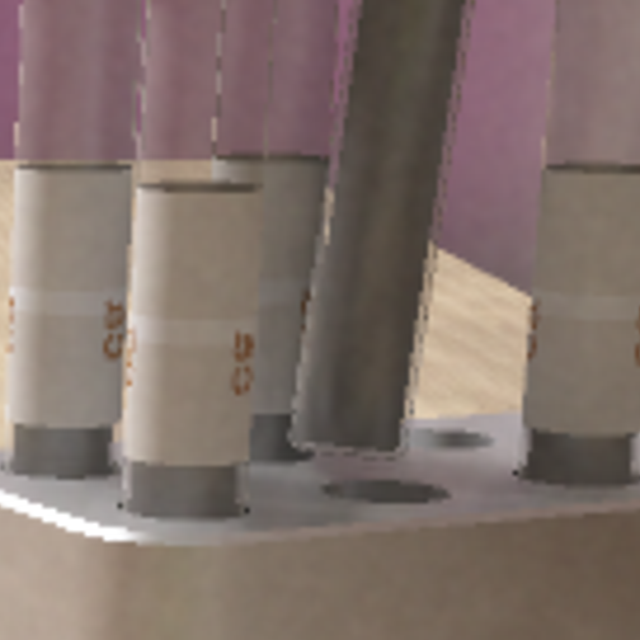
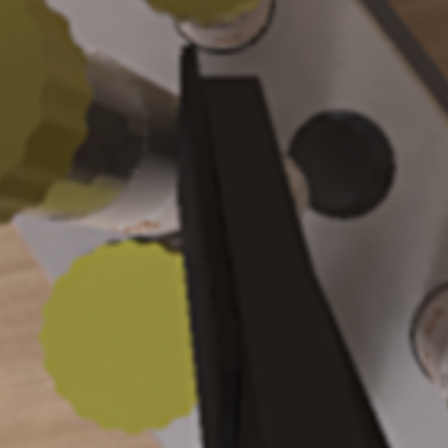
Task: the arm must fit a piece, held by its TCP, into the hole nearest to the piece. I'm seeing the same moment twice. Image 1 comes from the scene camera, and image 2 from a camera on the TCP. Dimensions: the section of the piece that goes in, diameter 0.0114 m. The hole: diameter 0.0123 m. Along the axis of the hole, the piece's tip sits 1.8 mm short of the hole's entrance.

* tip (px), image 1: [346, 454]
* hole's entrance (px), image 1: [385, 491]
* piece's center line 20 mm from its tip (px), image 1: [376, 254]
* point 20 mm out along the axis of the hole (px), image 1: [399, 285]
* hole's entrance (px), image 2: [340, 164]
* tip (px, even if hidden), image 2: [258, 198]
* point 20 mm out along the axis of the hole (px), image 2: [348, 163]
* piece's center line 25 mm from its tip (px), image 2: [213, 183]
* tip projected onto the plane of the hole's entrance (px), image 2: [258, 198]
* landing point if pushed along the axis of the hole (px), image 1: [345, 472]
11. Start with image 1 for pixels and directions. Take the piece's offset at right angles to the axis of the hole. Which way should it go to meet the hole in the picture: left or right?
Right
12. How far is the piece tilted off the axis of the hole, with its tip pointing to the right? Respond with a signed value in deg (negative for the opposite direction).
-4
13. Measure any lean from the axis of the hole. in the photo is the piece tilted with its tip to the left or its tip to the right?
left
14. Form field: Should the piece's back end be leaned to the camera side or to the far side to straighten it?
The back end should be leaned 9° to the camera side.
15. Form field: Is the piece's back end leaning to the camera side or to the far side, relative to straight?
The back end leans 9° to the far side.
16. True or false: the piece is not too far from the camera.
False
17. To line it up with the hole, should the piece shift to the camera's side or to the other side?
the camera's side
